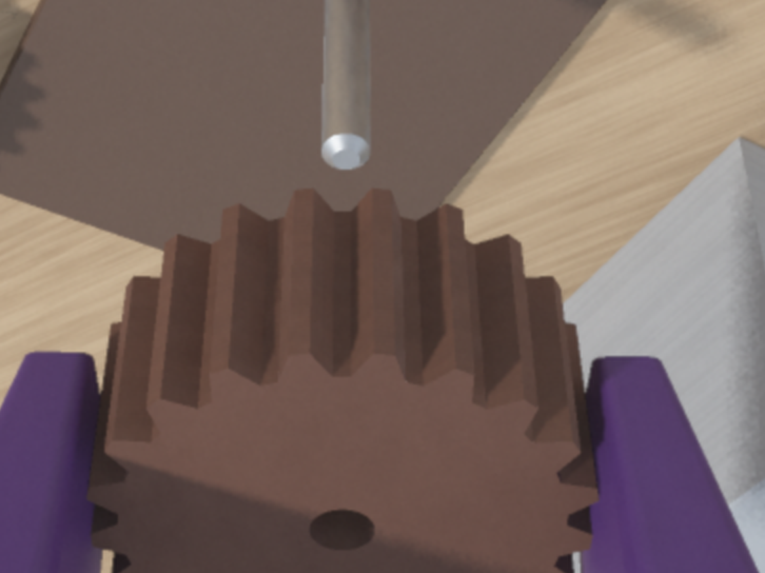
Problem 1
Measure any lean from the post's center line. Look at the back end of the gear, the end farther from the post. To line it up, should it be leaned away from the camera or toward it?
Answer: Away
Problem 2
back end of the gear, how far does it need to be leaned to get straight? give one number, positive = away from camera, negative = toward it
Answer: +5°
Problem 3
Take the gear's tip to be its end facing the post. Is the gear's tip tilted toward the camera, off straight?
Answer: No.
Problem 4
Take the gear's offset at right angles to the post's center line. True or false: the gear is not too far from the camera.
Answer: True
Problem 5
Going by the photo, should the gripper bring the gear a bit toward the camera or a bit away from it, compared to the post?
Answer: A bit away from the camera, 7.9 mm.
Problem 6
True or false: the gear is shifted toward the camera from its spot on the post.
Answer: True
